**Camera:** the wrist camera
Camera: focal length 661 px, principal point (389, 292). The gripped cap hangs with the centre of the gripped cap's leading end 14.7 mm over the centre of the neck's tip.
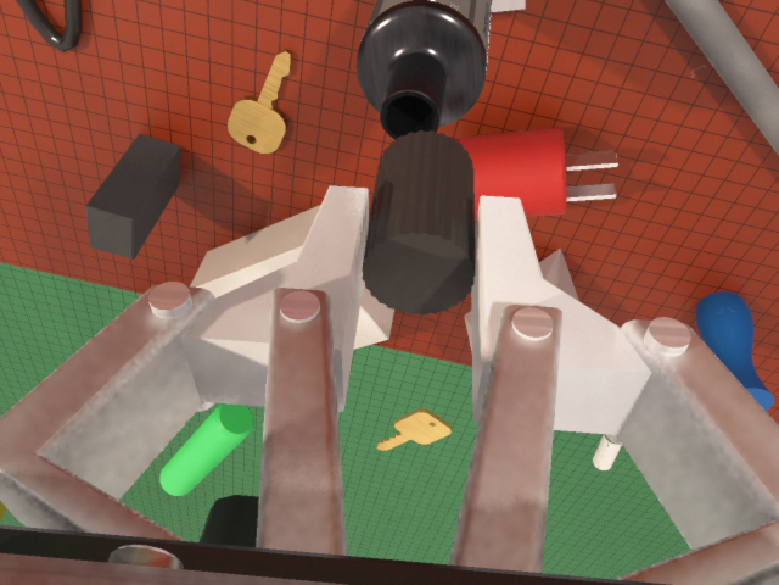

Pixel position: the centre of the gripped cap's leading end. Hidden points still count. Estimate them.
(425, 172)
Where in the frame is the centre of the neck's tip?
(409, 118)
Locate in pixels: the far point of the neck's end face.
(405, 144)
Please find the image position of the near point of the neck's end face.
(414, 91)
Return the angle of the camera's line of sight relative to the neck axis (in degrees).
31
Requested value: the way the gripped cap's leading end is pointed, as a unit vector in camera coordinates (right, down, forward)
[0.08, -0.71, 0.70]
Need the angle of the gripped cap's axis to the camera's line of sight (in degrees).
35
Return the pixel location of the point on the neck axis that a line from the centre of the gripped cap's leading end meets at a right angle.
(399, 164)
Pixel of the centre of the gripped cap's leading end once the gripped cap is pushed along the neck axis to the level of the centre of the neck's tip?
(433, 126)
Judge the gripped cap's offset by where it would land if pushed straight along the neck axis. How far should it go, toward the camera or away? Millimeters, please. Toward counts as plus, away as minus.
+0.6 mm
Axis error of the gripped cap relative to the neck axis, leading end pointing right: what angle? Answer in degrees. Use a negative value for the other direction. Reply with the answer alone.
-3
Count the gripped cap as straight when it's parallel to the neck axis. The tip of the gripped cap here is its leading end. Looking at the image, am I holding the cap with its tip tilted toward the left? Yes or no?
Yes
